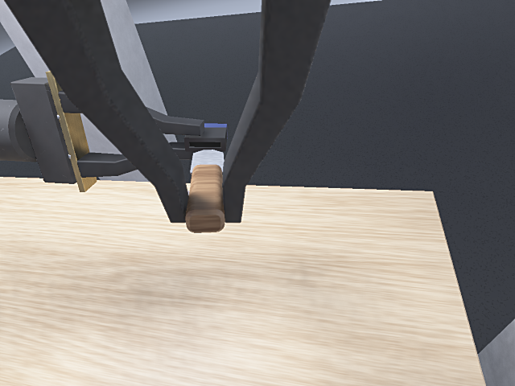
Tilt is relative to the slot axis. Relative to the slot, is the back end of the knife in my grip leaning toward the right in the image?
Yes

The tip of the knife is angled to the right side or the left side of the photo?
It is angled to the left side.

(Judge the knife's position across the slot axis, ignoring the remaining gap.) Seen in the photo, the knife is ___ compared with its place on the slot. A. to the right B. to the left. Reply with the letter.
A

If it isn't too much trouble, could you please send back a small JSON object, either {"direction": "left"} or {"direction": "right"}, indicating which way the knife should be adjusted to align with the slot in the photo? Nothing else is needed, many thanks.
{"direction": "left"}

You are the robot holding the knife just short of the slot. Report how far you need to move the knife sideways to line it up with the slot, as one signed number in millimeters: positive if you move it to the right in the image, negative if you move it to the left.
-4 mm

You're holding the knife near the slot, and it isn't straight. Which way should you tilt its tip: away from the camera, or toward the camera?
toward

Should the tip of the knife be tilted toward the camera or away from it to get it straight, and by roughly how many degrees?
Toward the camera, 3°

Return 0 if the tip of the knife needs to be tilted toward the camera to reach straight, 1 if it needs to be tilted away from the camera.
0
